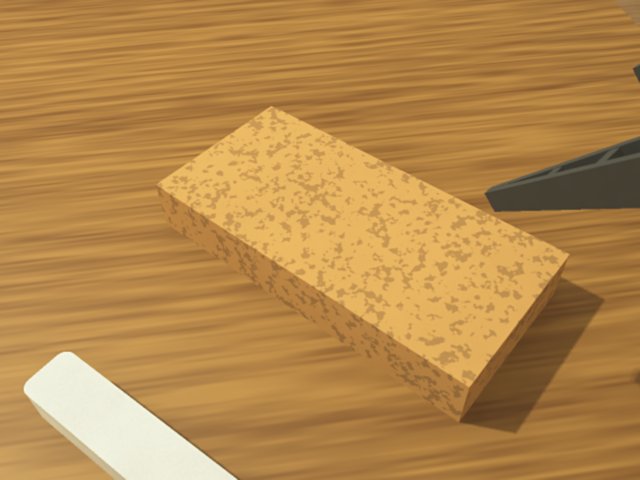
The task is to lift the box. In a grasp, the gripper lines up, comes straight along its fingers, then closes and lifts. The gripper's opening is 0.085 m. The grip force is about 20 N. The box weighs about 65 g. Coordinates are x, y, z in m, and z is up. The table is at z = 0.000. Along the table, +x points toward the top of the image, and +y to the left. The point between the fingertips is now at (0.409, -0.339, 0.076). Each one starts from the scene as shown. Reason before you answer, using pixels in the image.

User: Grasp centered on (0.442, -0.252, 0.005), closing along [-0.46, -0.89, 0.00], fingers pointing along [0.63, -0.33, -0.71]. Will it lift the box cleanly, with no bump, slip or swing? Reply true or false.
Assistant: Open fingertips: (229, 190) and (400, 251)
Their height above the table: 0.005 m
Way in: a finger hits the box at (381, 259).
Answer: false

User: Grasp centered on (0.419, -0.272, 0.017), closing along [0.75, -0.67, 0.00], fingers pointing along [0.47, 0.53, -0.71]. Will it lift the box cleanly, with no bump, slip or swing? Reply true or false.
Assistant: Open fingertips: (285, 301) and (421, 182)
Their height above the table: 0.017 m
Way in: clear.
The fingers overlap it by 0.012 m from their tips.
Width at the pads: 0.071 m
Once gripped, the pads press on it head-on.
Weight: about 65 g
Center of mass: (349, 237)
The pads can hold that.
Answer: true

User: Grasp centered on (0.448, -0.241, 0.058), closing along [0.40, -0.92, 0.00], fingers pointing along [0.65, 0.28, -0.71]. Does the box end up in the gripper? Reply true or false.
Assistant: Open fingertips: (169, 140) and (375, 84)
Their height above the table: 0.058 m
Way in: clear.
Between the pads: nothing. They close 0.046 m to the side of it.
Answer: false

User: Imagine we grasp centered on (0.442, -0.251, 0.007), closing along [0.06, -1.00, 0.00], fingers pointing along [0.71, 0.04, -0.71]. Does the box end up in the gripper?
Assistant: Open fingertips: (209, 222) and (403, 210)
Their height above the table: 0.007 m
Way in: a finger hits the box at (414, 217).
Answer: No.

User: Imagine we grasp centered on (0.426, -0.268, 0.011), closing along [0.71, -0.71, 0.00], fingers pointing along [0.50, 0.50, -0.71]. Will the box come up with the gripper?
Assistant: Open fingertips: (272, 293) and (413, 186)
Their height above the table: 0.011 m
Way in: clear.
The fingers overlap it by 0.022 m from their tips.
Width at the pads: 0.073 m
Once gripped, the pads press on it about 5° from head-on.
Weight: about 65 g
Center of mass: (349, 237)
The pads can hold that.
Answer: Yes.
